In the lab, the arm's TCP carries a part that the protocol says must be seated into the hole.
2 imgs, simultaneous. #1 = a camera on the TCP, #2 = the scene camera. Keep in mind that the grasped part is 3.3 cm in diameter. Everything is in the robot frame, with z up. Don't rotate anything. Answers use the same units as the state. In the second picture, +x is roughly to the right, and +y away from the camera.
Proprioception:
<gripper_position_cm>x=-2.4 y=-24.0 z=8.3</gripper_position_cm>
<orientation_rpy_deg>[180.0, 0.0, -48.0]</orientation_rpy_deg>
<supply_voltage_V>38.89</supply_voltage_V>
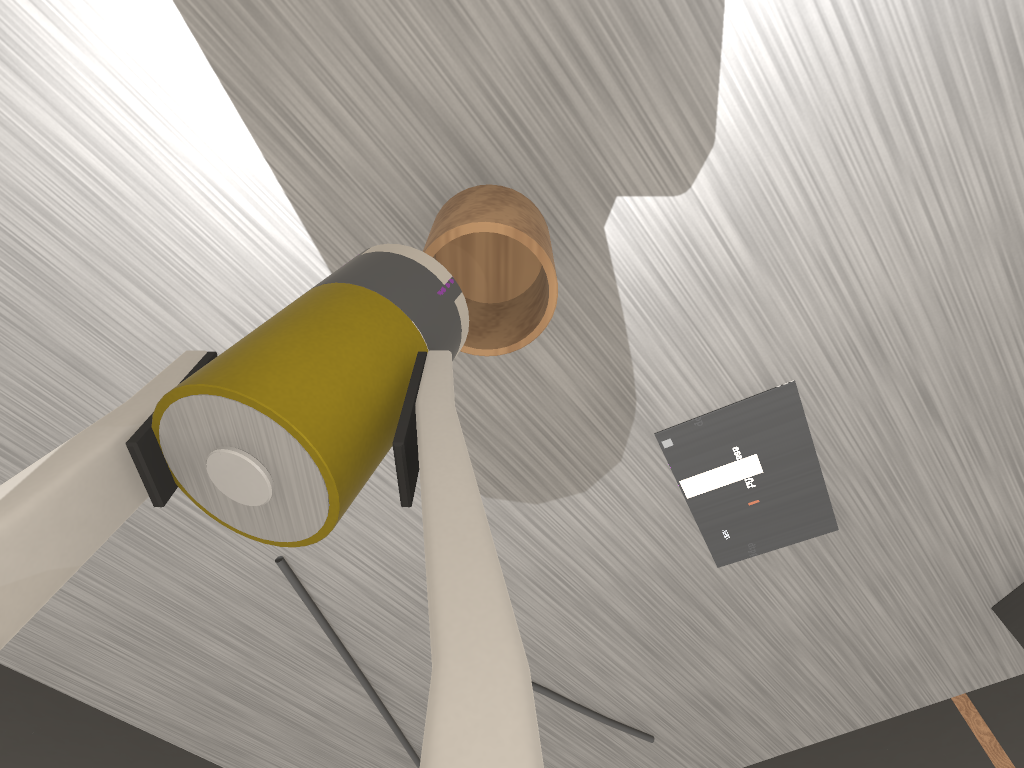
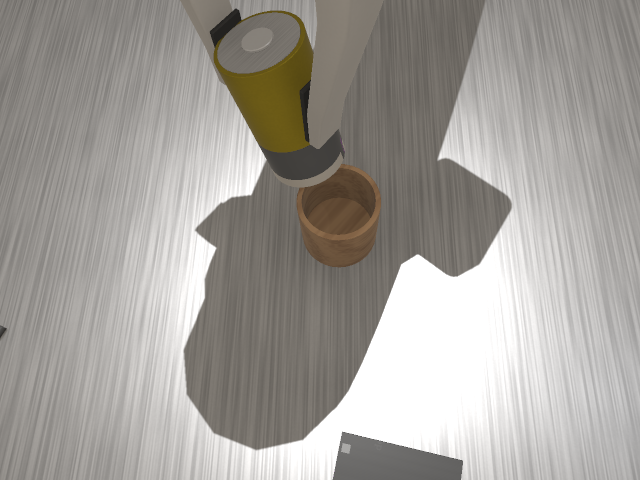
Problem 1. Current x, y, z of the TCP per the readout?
x=-2.4 y=-24.0 z=8.3
